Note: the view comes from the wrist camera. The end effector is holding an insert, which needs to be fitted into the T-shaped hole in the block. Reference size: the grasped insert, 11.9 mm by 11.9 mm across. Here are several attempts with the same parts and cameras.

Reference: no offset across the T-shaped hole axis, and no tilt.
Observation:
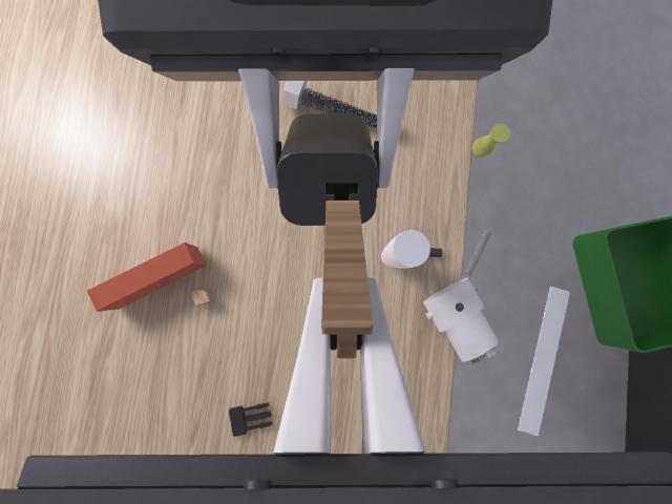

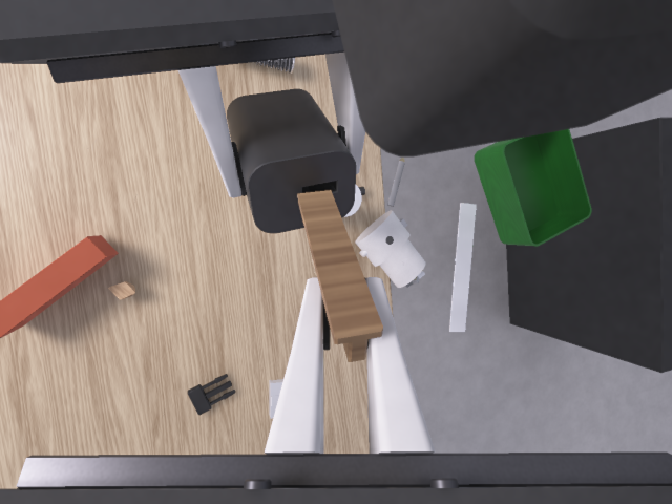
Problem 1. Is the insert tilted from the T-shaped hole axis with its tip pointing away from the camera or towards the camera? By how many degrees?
7° away

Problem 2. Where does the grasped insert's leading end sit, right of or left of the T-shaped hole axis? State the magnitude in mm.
3 mm left

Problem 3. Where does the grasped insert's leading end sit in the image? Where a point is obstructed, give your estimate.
(314, 205)

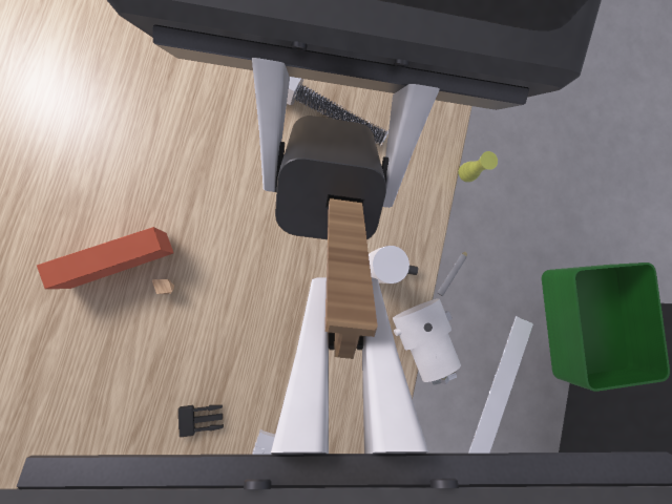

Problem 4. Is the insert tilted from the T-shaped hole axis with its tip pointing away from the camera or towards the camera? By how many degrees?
0°

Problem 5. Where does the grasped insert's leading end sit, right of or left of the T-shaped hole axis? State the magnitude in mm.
0 mm

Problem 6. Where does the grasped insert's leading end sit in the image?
(343, 214)
